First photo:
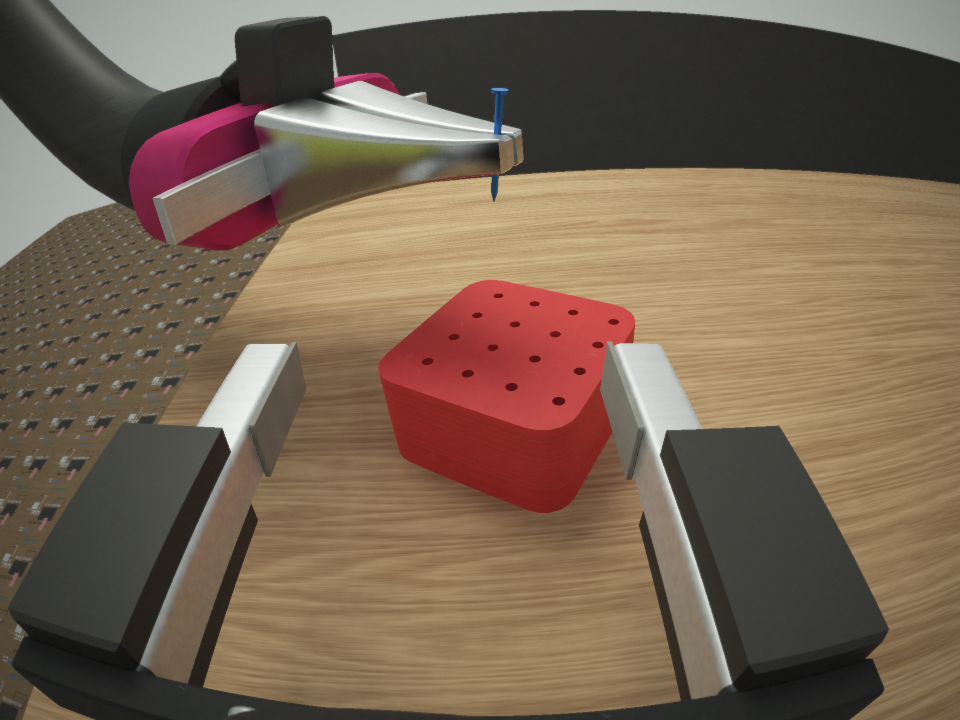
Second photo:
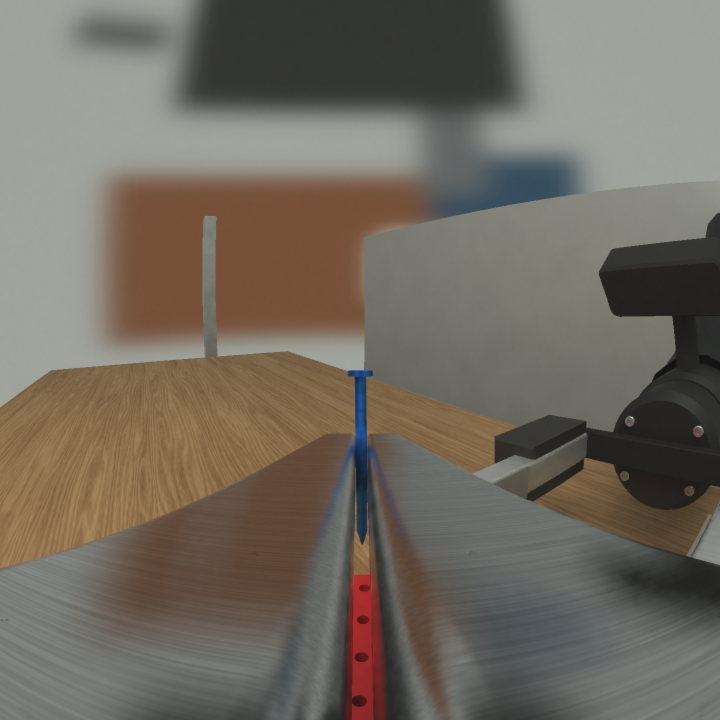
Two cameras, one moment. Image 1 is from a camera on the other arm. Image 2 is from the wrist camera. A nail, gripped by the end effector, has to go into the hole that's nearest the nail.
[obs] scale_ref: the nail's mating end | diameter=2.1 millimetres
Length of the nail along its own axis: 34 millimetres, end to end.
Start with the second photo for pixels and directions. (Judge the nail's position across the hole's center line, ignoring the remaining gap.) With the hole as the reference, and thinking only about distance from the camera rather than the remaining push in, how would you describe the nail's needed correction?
Further from the camera
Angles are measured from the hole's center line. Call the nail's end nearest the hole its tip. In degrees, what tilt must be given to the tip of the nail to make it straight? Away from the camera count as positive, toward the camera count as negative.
+8°
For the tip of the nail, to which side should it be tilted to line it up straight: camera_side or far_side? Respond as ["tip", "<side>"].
["tip", "far_side"]
